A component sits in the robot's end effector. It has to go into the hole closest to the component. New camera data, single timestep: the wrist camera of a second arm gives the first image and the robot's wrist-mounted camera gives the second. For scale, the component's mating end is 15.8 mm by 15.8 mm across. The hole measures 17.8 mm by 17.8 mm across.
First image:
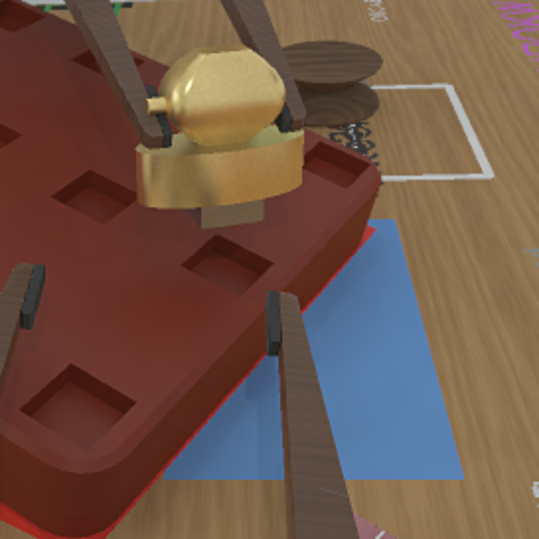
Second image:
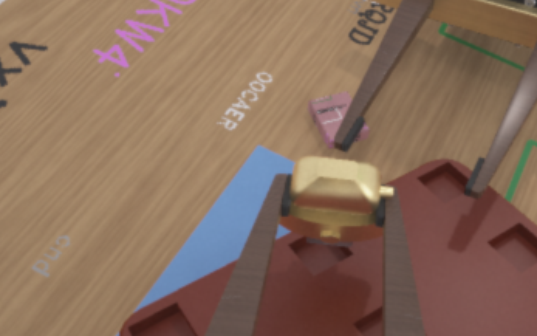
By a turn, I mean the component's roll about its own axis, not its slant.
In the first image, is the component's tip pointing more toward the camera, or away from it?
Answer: away
